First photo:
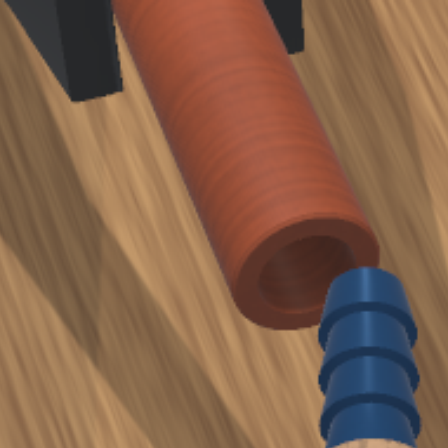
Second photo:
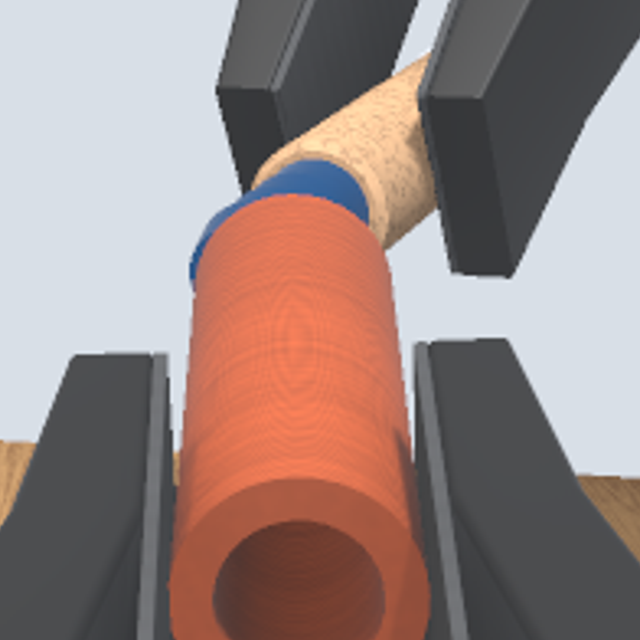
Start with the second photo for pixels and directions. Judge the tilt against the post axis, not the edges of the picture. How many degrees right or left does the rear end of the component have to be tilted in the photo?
17° left.
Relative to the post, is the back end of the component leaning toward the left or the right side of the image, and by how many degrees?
Toward the right side, 17 degrees
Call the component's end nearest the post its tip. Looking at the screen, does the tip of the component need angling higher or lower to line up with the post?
Lower
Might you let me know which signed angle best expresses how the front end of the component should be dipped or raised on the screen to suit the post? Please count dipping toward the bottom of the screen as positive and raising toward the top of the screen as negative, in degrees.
+2°
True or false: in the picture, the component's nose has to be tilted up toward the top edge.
False
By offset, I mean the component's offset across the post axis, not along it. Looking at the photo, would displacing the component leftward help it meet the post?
Yes
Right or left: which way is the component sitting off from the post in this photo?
right
